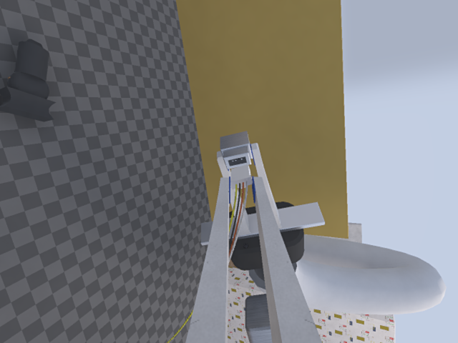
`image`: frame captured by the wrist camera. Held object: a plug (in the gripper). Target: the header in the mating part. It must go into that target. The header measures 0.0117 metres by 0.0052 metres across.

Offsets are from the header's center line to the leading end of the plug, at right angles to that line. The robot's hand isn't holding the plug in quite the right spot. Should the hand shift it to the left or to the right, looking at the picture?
It should shift it to the left.
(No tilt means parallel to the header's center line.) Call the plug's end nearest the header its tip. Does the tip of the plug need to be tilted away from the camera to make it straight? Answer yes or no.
no
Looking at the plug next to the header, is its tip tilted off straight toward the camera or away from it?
Its tip is tilted off away from the camera.
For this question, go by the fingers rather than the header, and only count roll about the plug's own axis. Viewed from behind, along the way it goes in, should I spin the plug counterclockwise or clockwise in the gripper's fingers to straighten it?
clockwise
